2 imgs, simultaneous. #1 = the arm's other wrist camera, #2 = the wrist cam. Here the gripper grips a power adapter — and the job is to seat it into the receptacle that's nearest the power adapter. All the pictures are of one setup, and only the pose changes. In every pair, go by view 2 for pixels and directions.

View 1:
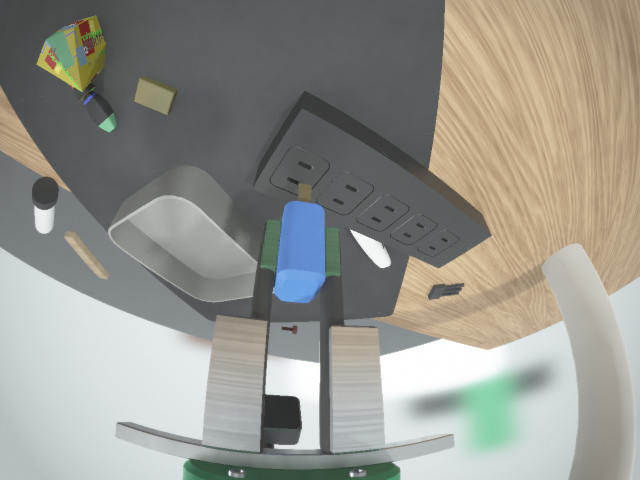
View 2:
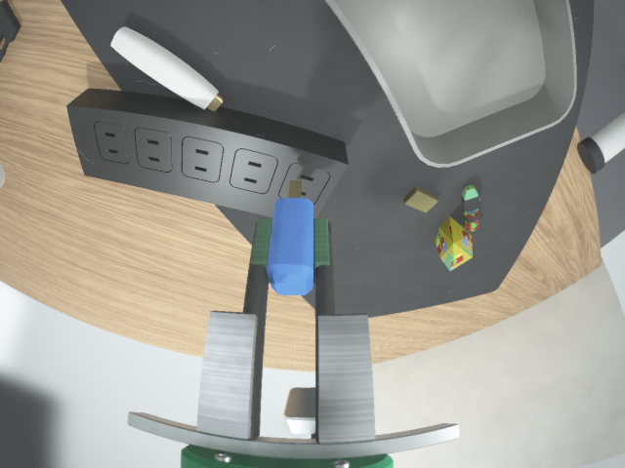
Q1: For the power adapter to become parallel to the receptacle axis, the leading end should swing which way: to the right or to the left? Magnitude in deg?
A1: 0 degrees
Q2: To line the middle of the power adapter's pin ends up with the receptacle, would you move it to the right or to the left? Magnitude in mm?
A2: 4.0 mm right
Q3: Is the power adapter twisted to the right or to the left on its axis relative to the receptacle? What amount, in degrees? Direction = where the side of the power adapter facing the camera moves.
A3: 19 degrees left
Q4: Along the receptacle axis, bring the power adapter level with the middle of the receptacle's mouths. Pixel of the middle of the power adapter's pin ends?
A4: (296, 178)

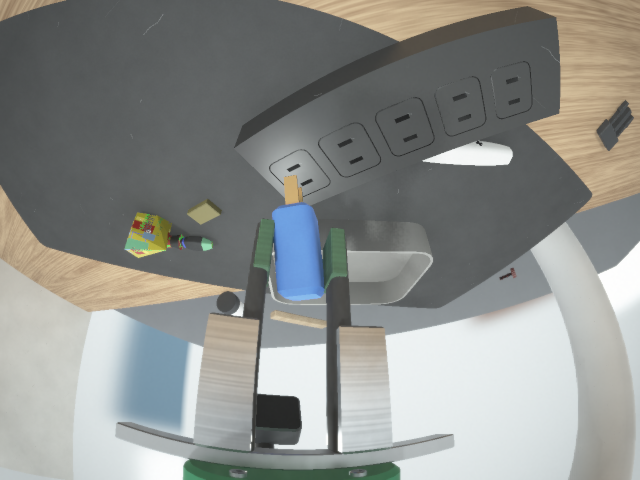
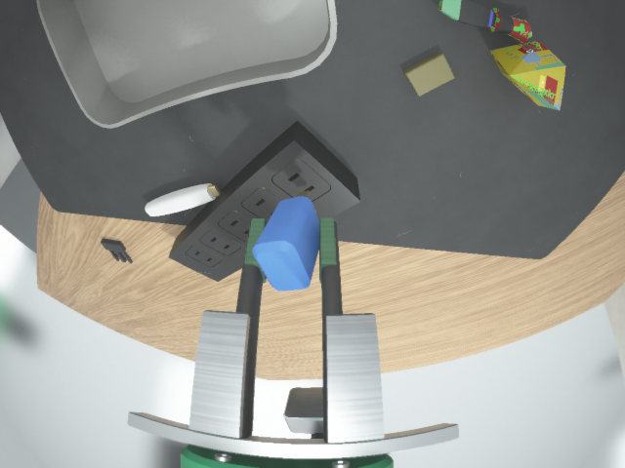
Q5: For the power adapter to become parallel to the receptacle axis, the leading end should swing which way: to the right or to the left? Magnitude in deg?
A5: 10 degrees left
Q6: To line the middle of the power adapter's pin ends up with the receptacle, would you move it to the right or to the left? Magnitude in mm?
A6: 4.3 mm left
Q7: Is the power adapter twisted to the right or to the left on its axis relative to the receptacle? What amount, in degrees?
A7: 22 degrees right
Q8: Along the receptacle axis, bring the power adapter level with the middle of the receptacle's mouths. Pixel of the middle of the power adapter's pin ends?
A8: (308, 189)

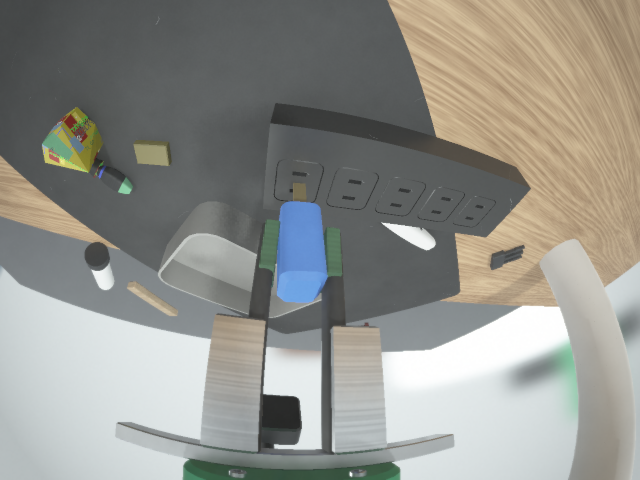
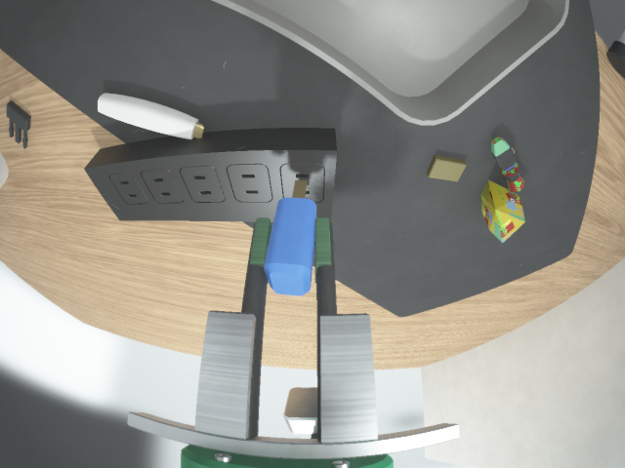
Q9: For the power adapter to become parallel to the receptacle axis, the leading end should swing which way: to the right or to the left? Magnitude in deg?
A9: 3 degrees left
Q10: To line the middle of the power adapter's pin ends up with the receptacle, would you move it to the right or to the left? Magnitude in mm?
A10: 0.5 mm right
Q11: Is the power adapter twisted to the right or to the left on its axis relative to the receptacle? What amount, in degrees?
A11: 0 degrees
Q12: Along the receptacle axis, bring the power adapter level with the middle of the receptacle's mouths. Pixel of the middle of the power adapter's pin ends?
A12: (302, 182)
